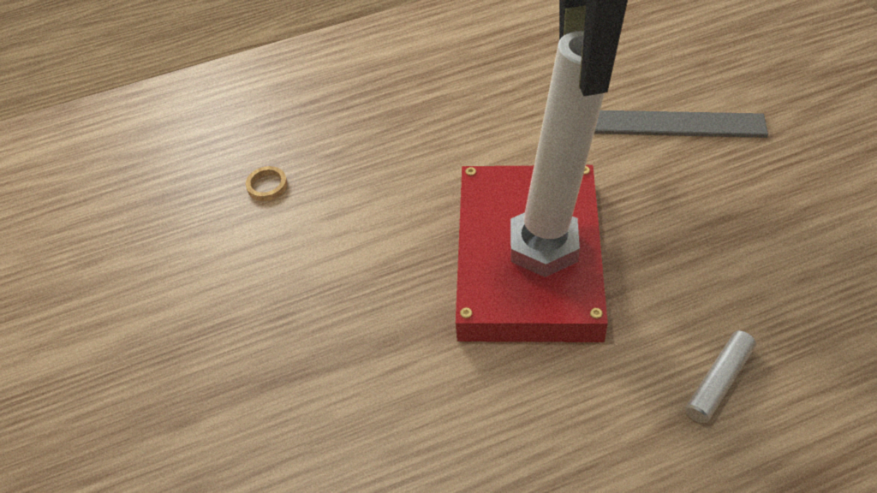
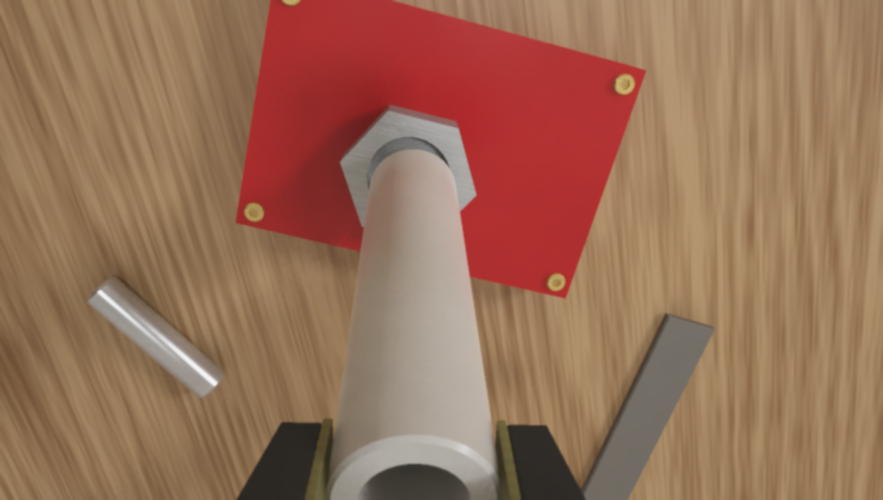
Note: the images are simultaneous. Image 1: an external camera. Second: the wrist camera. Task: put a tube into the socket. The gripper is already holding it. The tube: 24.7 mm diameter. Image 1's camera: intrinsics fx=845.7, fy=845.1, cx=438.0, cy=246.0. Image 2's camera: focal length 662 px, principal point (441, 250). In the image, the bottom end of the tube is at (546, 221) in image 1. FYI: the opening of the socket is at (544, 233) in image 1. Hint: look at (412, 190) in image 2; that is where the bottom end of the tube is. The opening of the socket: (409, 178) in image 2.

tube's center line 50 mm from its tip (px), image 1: (562, 152)
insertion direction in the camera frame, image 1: [0.06, 0.62, 0.78]
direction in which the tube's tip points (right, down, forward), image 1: [-0.06, 0.65, 0.75]
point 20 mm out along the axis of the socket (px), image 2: (407, 197)
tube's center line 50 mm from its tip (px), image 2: (413, 278)
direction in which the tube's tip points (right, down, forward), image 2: [-0.04, -0.47, 0.88]
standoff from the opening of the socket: 8.0 mm
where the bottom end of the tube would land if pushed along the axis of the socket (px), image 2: (413, 183)
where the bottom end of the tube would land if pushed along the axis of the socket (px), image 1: (546, 231)

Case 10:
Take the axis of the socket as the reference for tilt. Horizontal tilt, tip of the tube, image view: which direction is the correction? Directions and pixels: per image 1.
Right

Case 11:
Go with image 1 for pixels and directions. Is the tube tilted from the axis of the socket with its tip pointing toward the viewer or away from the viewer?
toward

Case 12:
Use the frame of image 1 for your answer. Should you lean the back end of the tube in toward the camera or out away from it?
toward

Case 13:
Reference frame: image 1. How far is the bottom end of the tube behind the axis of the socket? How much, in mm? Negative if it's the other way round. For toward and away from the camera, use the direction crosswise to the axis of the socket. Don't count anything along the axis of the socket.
1.6

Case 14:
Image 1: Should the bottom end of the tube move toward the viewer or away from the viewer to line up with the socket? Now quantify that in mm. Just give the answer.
toward, 1.6 mm
